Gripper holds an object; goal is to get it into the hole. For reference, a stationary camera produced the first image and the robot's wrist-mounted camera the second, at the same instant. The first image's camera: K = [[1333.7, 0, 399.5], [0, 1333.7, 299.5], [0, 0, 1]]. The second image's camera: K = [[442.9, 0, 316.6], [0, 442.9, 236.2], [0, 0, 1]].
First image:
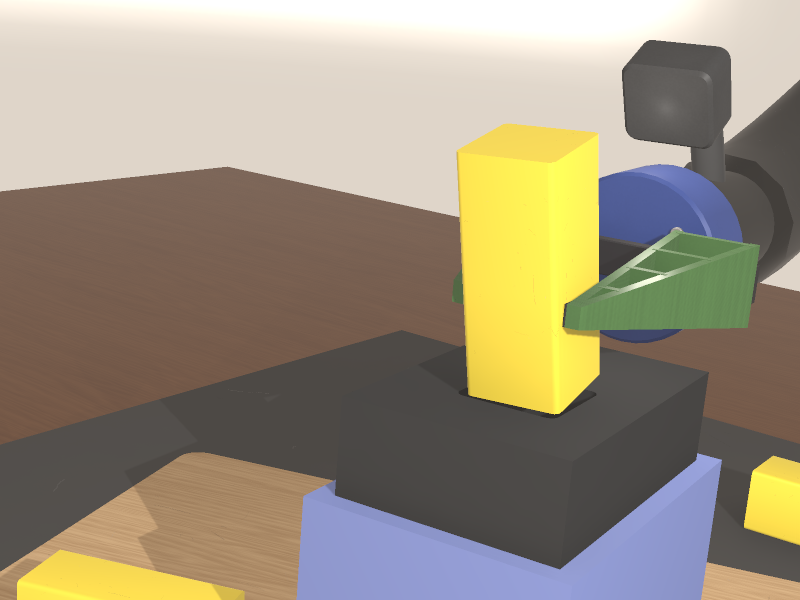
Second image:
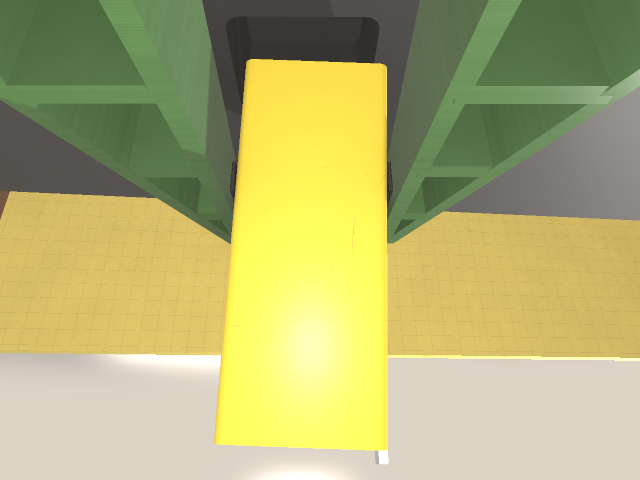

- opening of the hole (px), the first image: [528, 393]
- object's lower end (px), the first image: [534, 383]
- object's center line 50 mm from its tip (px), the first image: [530, 244]
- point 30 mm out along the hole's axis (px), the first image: [537, 308]
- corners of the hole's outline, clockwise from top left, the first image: [454, 393], [505, 369], [600, 393], [553, 420]
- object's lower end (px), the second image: [316, 100]
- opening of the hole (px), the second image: [303, 76]
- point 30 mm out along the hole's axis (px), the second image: [303, 169]
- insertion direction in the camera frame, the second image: [-0.01, -0.90, 0.43]
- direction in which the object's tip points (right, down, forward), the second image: [0.04, -0.97, 0.24]
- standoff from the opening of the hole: 0.005 m
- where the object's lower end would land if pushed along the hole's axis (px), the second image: [316, 85]
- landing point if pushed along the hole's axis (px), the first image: [532, 397]
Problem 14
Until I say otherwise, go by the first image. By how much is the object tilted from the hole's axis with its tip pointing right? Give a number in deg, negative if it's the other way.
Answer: 7
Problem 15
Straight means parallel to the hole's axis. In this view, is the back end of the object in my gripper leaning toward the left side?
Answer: Yes
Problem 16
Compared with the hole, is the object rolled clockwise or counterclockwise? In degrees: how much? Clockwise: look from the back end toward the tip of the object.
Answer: 0°
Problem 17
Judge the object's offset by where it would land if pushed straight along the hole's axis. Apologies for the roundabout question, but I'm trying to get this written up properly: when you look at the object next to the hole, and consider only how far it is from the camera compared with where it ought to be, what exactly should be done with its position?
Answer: Move it farther from the camera
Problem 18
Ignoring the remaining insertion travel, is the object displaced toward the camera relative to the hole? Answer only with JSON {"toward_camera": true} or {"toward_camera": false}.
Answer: {"toward_camera": true}
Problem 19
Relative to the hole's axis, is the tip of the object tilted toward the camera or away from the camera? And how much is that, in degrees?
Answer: away, 9°
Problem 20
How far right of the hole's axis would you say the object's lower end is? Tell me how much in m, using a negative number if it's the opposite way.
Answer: 0.002
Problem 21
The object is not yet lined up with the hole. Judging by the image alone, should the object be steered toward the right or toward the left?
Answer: Toward the left
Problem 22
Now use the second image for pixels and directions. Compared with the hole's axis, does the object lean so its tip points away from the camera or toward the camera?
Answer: toward
